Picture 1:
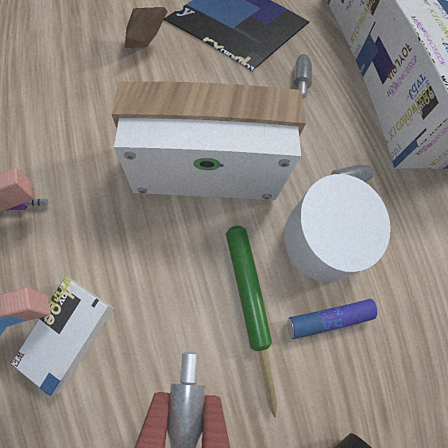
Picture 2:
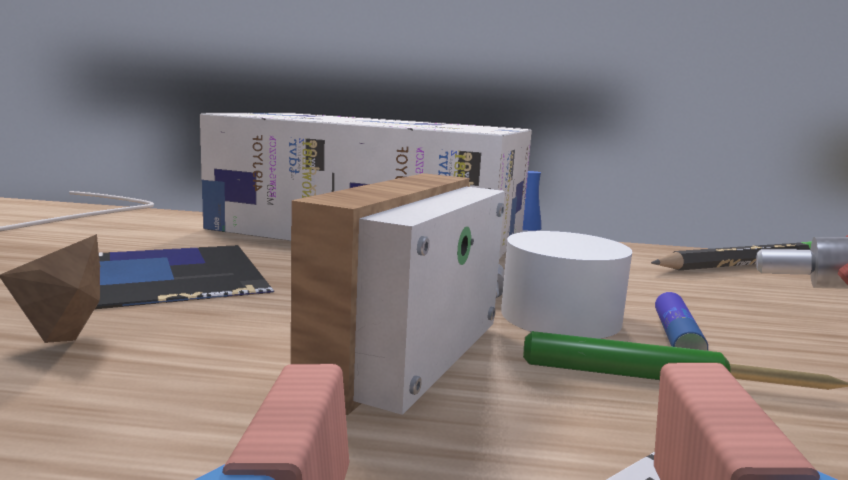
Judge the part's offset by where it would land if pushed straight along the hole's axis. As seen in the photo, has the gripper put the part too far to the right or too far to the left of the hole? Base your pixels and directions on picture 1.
It has put it too far to the left.
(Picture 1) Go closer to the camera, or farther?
Farther.
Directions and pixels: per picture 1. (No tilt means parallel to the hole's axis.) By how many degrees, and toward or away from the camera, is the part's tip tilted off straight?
8 degrees, away from the camera.
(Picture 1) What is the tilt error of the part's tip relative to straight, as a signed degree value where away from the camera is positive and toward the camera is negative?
+8°
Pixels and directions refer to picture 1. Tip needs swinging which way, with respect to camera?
Toward the camera.
